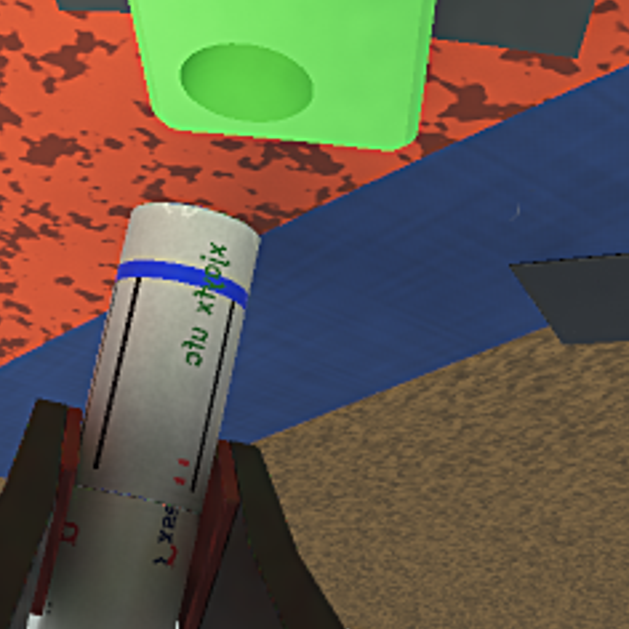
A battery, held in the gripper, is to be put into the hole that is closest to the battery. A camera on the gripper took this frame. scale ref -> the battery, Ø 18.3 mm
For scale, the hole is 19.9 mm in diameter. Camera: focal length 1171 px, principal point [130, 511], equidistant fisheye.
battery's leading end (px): [195, 225]
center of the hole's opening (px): [246, 84]
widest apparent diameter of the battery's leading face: 131 px
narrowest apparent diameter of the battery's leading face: 39 px
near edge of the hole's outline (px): [253, 45]
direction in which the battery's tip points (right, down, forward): [0.22, -0.97, 0.05]
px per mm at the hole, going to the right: 6.8
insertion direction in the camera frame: [0.17, -0.96, 0.24]
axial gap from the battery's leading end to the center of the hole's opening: 24 mm
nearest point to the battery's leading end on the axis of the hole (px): [223, 225]
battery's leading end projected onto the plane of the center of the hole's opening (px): [220, 84]
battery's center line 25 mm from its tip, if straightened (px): [166, 390]

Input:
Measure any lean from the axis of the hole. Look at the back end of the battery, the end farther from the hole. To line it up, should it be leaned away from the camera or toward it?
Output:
Toward it

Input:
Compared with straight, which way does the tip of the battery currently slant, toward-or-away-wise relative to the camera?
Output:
Toward the camera

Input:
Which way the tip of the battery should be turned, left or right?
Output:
It should be turned to the left.

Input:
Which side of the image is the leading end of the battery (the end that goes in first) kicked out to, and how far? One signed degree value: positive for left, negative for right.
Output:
-3°
